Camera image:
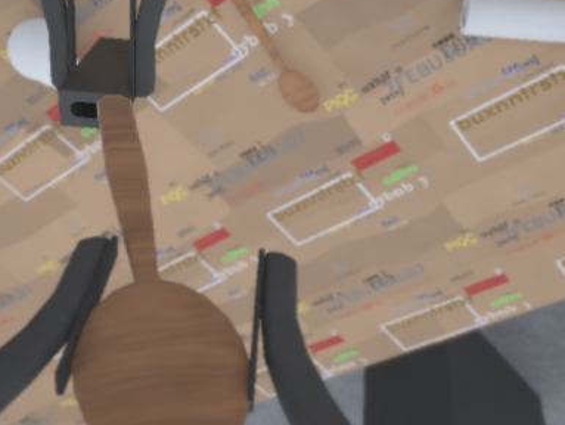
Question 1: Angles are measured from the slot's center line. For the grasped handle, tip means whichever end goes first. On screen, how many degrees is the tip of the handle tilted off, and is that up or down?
2°, up

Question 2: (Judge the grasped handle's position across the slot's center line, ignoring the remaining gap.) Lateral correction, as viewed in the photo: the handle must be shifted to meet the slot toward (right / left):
Left

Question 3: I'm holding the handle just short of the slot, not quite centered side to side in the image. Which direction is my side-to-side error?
Rightward.

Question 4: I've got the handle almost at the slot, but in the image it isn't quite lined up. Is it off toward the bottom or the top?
top

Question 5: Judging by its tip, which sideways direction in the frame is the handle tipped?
Left

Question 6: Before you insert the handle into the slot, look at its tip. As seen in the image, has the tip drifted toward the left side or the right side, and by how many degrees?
The left side, 17 degrees
